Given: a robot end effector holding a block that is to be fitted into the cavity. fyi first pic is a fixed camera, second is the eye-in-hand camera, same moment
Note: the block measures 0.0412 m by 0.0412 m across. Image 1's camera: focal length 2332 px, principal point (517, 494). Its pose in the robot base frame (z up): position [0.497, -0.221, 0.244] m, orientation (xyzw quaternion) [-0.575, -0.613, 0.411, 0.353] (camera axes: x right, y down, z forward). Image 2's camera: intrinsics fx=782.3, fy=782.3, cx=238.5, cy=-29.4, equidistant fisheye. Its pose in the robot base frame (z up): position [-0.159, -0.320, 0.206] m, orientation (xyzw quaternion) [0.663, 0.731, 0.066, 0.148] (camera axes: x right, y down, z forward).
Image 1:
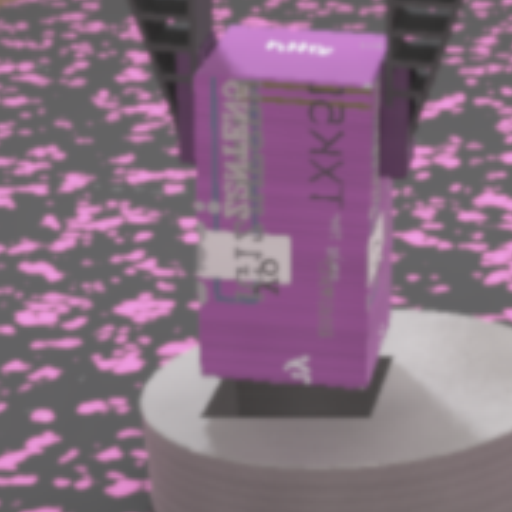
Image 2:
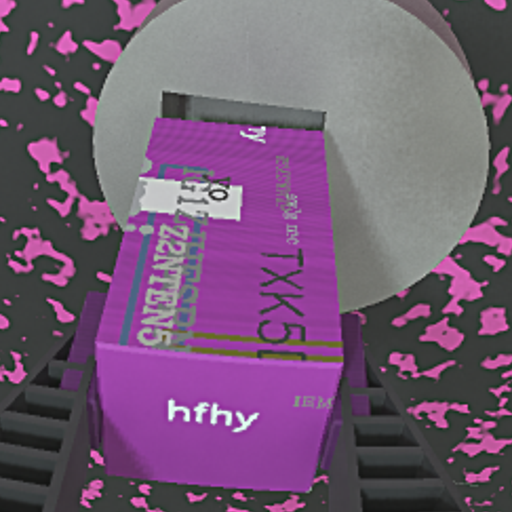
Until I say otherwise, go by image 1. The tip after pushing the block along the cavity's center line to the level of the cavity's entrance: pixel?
(300, 385)
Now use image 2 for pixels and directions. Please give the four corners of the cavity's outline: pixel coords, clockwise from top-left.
(162, 91), (326, 111), (307, 244), (157, 223)
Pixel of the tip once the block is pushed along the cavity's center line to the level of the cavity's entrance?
(238, 171)
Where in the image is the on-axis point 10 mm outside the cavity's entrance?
(232, 191)
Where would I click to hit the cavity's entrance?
(237, 171)
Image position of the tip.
(233, 190)
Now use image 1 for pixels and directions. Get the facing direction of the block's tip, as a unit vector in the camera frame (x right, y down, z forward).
[-0.04, 0.89, 0.46]
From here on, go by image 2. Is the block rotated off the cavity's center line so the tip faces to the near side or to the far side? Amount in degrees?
near side, 2°
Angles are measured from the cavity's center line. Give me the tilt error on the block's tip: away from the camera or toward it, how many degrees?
Toward the camera, 2°
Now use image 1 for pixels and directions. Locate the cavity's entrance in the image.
(299, 385)
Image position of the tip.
(297, 350)
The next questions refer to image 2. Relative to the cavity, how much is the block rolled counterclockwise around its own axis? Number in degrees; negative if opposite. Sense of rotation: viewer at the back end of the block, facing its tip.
0
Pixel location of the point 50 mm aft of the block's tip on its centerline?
(221, 329)
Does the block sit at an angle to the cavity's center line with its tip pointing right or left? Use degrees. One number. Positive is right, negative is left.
-5
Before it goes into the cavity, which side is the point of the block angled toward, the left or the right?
It's angled toward the left.
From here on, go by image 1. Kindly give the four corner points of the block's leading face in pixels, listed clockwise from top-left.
(235, 314), (387, 326), (364, 389), (203, 376)
